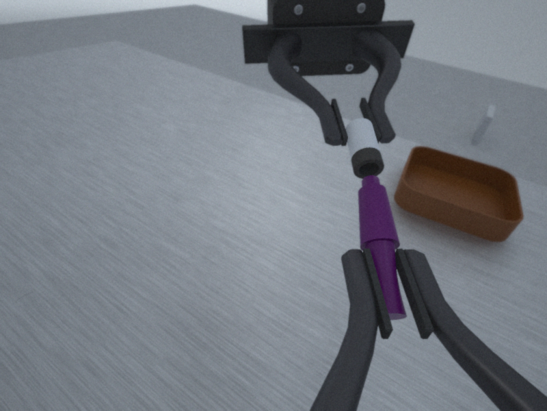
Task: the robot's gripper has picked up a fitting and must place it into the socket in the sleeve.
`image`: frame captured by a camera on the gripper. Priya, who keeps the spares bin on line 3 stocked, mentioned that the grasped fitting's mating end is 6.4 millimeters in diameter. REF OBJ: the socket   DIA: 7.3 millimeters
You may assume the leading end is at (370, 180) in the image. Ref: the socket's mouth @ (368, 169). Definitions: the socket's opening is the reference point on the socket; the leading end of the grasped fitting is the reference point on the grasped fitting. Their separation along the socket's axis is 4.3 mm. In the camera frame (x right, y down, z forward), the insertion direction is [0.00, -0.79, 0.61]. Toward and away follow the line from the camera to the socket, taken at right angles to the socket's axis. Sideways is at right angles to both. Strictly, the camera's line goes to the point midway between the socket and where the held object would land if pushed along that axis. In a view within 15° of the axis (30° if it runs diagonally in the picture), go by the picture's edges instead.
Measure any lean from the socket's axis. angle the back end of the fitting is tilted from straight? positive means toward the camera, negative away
-5°
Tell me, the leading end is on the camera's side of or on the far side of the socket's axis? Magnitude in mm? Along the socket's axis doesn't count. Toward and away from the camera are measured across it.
1 mm to the far side
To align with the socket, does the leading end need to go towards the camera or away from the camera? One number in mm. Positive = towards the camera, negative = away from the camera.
1
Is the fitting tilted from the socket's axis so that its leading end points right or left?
Right
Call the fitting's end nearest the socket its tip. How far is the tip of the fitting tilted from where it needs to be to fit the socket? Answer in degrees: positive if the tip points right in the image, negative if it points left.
+5°
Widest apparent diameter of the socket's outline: 20 px
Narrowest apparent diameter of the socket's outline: 13 px
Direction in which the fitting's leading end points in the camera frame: [0.04, -0.86, 0.51]
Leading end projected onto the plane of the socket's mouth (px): (368, 171)
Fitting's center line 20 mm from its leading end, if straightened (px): (381, 225)
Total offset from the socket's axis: 1 mm
